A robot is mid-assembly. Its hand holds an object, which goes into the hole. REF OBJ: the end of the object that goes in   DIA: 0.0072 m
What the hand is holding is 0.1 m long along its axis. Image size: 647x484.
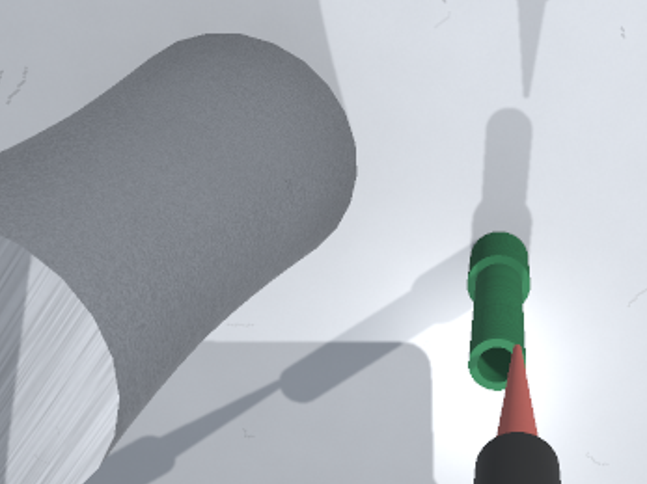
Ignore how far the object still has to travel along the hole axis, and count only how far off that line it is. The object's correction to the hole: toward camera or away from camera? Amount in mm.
Away from camera, 5.8 mm.
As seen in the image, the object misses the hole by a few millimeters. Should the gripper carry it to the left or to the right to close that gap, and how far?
To the left, 3.8 mm
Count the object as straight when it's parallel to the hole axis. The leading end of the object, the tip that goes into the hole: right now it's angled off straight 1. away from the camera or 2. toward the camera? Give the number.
1
